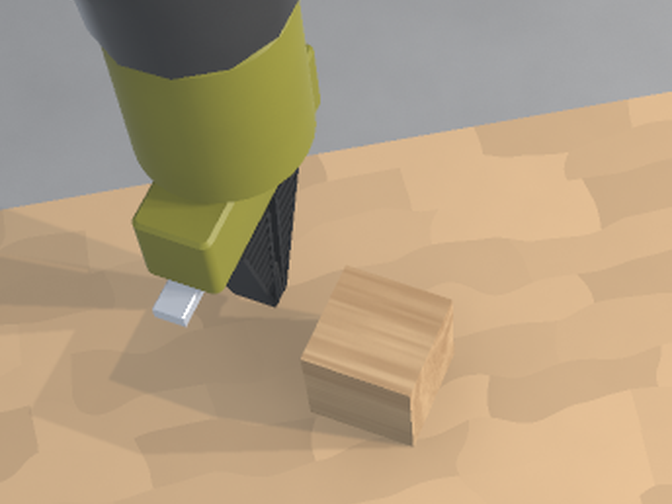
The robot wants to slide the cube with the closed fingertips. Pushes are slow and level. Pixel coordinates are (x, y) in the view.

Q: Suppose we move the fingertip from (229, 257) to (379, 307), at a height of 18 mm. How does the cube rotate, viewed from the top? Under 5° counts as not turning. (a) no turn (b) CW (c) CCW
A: b

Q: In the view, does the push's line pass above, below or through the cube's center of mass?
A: Above it

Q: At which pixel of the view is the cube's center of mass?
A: (380, 356)
